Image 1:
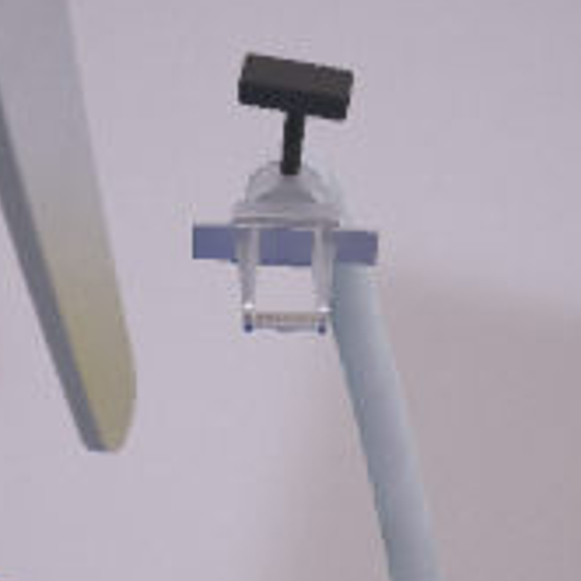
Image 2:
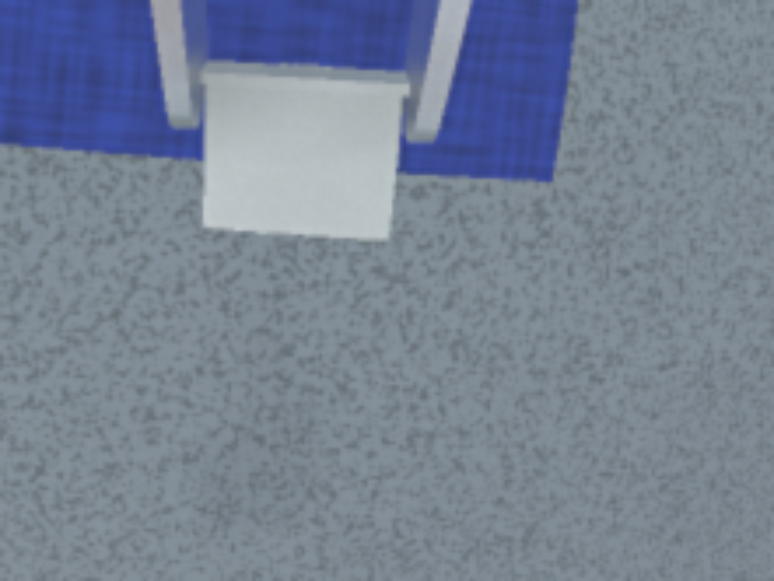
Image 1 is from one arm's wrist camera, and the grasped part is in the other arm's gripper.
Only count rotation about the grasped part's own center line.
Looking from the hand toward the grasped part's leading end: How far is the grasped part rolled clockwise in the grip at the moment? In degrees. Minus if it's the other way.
1
